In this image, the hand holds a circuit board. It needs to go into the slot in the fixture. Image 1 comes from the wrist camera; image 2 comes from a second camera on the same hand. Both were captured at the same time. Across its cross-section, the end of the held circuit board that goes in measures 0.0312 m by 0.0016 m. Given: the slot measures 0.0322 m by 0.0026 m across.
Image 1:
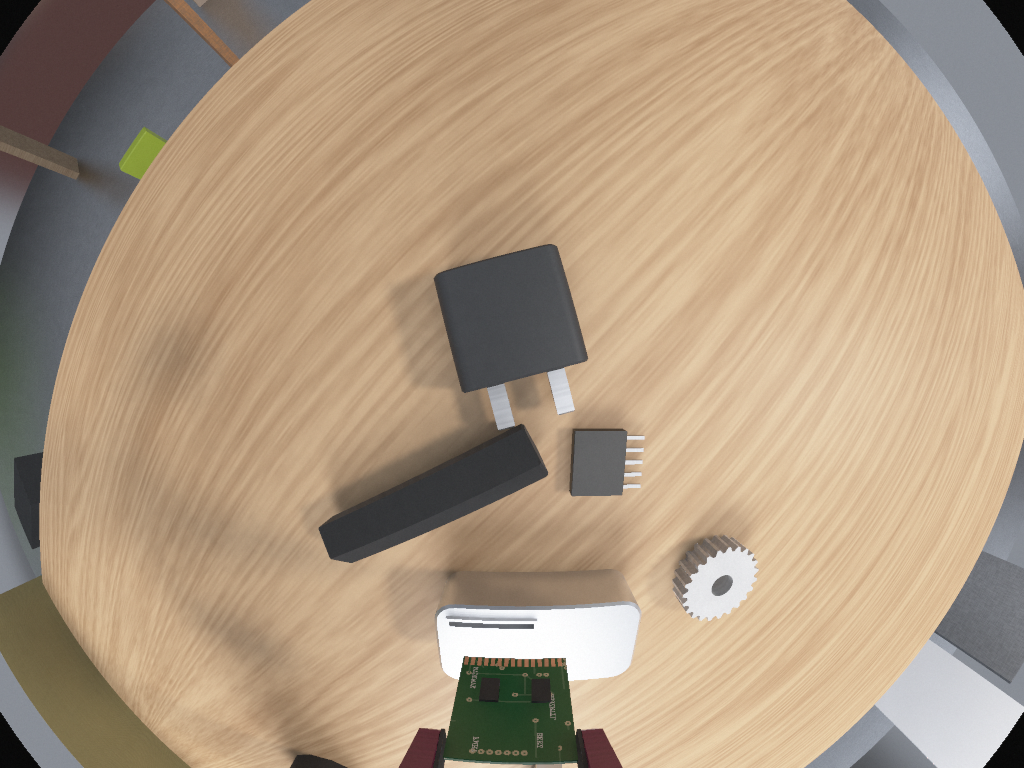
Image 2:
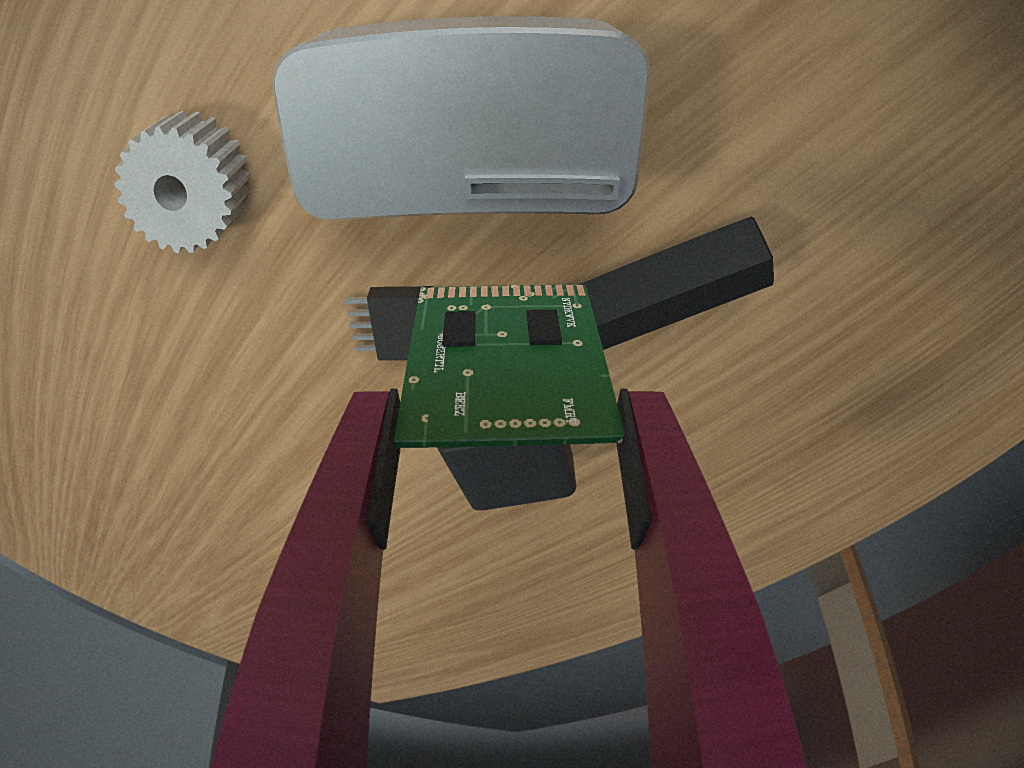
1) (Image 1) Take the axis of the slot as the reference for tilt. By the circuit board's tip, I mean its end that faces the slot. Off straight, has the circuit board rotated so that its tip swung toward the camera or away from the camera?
Toward the camera
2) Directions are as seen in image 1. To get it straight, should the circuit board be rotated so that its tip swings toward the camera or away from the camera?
Away from the camera
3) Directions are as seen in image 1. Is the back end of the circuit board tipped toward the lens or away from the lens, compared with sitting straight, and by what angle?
Away from the lens, 2°
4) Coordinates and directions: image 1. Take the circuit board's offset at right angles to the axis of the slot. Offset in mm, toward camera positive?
9.0 mm
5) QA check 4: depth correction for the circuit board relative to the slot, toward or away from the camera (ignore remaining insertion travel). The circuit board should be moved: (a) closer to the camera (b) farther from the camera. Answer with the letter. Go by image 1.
b
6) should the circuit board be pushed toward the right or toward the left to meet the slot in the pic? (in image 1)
toward the left
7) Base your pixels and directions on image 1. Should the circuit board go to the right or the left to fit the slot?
It should go to the left.
